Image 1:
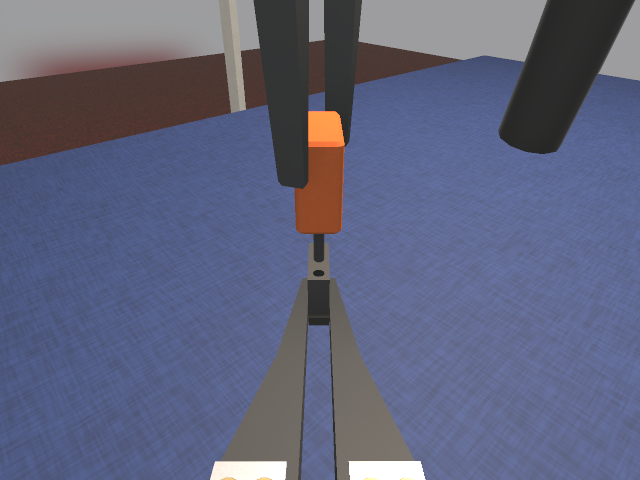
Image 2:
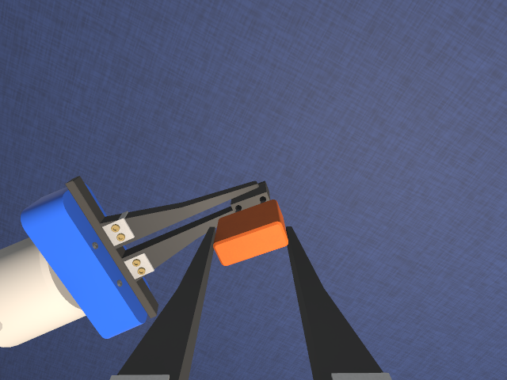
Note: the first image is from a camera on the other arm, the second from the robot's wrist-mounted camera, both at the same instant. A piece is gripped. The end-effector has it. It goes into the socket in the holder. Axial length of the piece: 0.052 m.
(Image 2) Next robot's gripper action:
It's lined up and straight, so guide it straight in.

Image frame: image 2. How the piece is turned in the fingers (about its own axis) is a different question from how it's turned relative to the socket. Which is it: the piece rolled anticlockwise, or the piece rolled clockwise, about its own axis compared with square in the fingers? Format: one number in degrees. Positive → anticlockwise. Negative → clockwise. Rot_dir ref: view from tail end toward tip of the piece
21
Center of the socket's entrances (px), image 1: [318, 260]
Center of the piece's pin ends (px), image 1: [318, 247]
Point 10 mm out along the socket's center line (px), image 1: [318, 240]
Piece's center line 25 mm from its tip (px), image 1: [318, 193]
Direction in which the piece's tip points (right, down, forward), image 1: [0.00, 0.85, 0.52]
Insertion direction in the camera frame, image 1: [0.00, 0.85, 0.52]
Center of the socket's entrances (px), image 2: [250, 203]
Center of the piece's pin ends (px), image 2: [250, 207]
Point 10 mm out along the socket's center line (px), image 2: [250, 209]
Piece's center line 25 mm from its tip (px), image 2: [250, 223]
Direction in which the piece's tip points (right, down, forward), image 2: [-0.01, -0.36, 0.93]
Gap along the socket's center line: 6.5 mm
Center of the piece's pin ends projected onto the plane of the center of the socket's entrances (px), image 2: [250, 203]
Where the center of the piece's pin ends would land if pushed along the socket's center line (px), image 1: [318, 260]

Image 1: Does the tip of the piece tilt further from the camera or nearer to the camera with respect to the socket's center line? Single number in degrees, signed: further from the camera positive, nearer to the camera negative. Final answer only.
0
